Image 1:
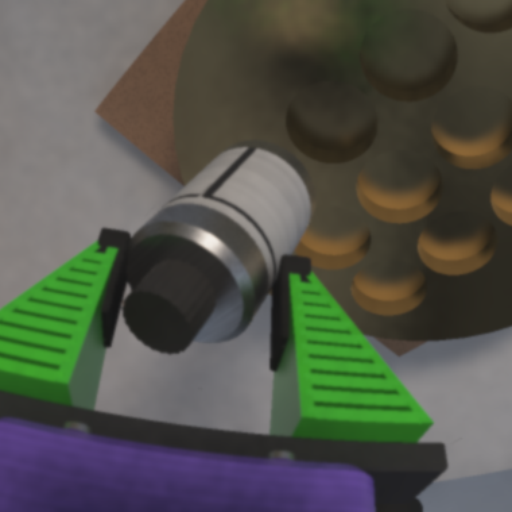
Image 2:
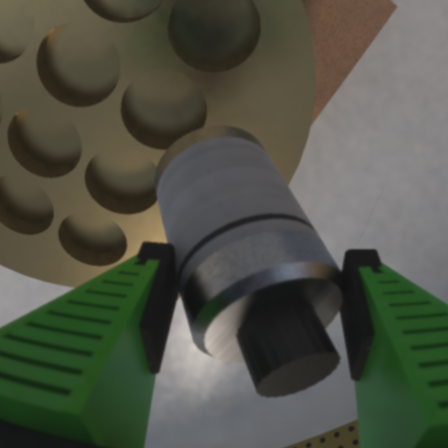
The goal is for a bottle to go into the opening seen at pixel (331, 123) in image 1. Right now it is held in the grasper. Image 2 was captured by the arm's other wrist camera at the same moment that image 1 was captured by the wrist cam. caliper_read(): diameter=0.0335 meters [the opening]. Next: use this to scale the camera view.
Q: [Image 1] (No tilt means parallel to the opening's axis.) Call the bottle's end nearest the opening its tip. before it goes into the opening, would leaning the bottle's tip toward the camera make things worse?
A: no
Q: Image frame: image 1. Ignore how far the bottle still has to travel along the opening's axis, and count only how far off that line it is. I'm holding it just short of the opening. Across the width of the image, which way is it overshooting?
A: To the left.
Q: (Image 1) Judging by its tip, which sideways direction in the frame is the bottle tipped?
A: Right
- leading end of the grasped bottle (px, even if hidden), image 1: (263, 190)
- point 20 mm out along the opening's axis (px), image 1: (327, 151)
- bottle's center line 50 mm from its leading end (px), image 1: (185, 287)
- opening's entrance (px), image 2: (163, 111)
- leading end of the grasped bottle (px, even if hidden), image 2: (211, 172)
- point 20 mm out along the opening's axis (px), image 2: (159, 134)
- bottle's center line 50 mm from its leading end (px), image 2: (273, 319)
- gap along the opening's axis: 47 mm
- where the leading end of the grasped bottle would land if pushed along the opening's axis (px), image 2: (207, 106)
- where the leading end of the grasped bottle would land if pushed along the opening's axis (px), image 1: (285, 116)
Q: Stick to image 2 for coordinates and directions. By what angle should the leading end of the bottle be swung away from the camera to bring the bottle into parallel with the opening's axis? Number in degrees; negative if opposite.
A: +4
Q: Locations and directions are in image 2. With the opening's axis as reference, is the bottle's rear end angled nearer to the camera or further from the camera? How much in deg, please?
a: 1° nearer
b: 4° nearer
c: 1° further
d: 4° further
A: d
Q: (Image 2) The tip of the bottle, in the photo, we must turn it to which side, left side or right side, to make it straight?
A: right
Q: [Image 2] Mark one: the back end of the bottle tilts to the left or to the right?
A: right
